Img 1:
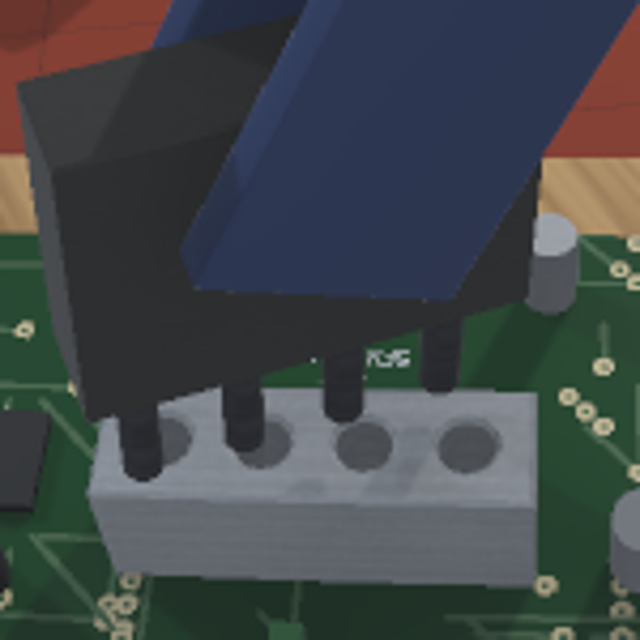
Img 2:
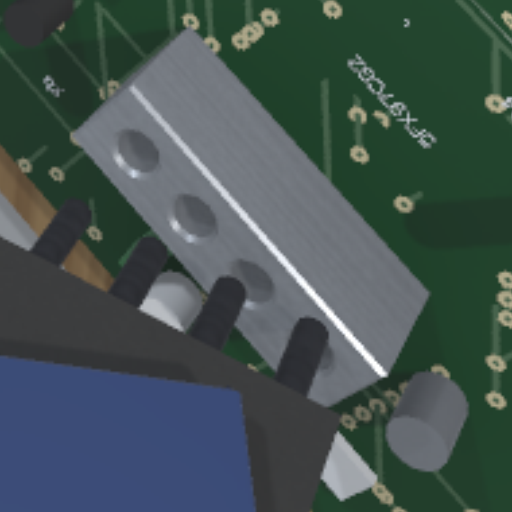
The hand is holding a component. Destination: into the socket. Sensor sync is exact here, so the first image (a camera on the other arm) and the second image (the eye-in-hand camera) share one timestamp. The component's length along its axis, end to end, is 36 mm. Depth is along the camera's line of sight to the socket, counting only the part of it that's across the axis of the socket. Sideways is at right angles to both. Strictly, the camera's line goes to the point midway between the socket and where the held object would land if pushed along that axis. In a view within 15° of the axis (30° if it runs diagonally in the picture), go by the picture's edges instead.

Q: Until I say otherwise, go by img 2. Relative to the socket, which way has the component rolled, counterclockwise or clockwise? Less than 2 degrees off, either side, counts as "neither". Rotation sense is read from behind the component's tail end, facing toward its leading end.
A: counterclockwise
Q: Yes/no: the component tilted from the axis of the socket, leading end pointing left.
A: yes
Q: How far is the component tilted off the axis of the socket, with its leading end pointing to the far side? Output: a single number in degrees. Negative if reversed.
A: +4
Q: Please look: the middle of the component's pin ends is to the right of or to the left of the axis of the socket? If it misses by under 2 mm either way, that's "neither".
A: neither
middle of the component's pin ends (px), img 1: (294, 422)
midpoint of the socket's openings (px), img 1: (312, 442)
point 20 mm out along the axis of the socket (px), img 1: (284, 285)
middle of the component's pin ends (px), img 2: (191, 270)
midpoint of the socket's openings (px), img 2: (220, 252)
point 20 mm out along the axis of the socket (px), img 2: (118, 389)
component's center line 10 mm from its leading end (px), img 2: (153, 340)
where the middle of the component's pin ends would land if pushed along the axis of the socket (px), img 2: (209, 246)
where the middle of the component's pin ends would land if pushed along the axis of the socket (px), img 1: (299, 449)
